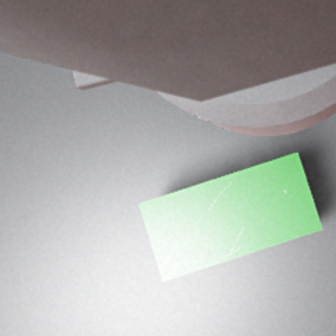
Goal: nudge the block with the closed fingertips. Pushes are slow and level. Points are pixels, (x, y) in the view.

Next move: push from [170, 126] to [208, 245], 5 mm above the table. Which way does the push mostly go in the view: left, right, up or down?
down

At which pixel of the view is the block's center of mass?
[235, 213]

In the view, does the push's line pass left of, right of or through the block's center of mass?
Left of it

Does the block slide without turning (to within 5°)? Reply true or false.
false
